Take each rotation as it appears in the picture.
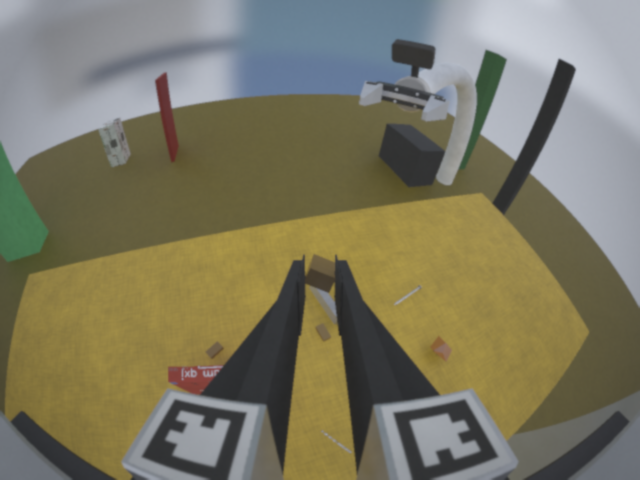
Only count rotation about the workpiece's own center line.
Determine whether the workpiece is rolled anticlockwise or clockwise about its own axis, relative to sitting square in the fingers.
Clockwise
